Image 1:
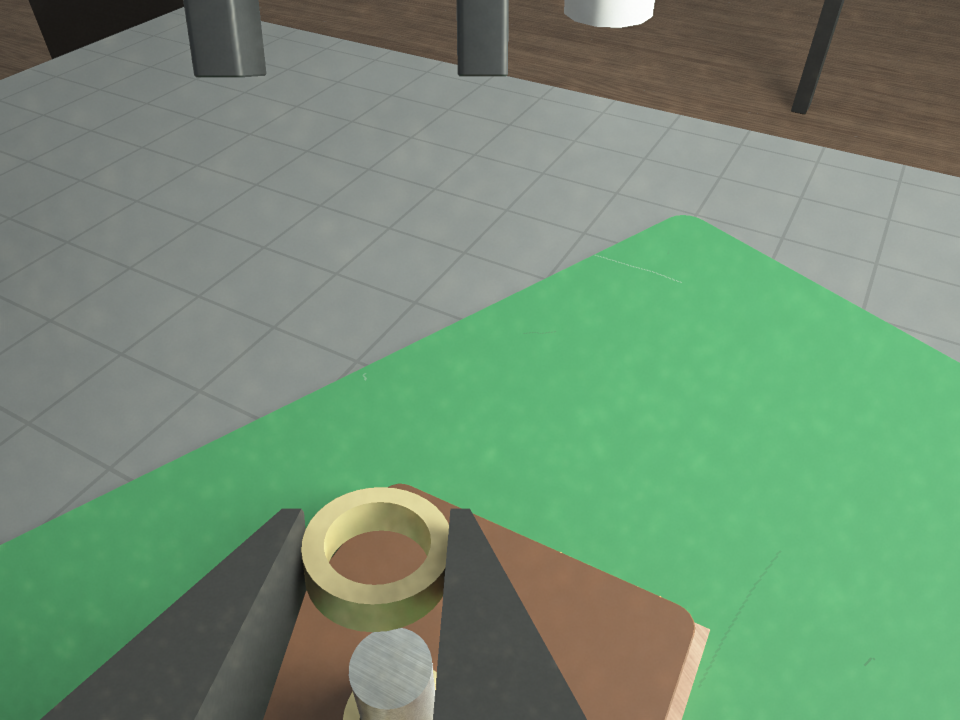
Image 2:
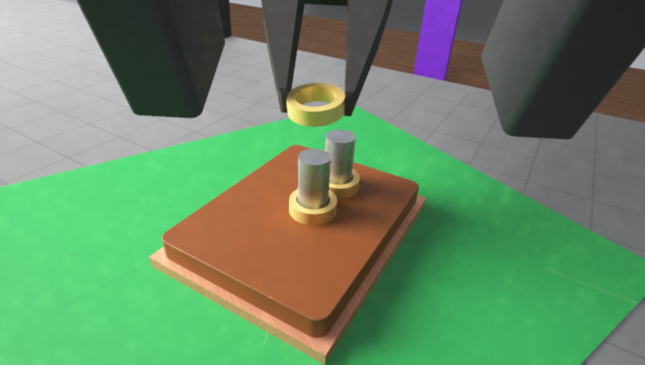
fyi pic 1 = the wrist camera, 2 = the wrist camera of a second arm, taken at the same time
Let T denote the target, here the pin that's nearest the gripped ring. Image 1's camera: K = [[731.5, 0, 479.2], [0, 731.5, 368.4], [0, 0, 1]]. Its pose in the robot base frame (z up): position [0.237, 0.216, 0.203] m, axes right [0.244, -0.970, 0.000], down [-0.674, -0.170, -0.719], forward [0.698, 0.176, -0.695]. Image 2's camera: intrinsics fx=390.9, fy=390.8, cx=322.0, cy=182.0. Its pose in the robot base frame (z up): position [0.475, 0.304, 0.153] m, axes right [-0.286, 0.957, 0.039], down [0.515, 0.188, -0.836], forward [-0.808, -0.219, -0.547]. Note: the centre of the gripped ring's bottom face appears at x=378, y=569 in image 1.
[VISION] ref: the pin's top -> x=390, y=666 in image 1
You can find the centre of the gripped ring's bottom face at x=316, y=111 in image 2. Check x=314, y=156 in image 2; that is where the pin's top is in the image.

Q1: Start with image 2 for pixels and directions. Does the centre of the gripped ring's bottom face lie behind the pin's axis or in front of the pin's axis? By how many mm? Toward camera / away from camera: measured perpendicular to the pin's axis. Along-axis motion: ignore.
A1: 6 mm in front

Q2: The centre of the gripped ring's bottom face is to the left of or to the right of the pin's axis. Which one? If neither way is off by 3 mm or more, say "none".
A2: none

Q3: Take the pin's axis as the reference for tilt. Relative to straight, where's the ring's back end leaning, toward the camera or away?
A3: It's leaning toward the camera.

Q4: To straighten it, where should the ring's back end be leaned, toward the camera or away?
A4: It should be leaned away from the camera.

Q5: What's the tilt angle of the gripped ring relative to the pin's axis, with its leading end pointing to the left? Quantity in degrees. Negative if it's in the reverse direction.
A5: -4

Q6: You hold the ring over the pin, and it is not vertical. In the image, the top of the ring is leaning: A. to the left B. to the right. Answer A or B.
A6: A

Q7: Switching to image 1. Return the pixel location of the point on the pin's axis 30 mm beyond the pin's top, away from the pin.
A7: x=376, y=595

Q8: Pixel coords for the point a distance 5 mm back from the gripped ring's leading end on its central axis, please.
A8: x=378, y=552

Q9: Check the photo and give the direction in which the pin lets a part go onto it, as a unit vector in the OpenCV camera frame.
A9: [0.00, 0.72, 0.69]

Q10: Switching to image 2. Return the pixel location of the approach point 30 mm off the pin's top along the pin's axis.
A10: x=316, y=103

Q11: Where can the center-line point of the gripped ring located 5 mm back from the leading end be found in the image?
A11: x=315, y=102

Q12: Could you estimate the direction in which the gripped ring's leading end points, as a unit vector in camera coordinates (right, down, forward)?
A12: [0.03, 0.75, 0.66]

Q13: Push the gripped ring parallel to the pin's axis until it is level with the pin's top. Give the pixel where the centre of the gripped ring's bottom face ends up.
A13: x=314, y=162

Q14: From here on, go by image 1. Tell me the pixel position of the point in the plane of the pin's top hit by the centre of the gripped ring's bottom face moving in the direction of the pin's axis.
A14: x=391, y=638
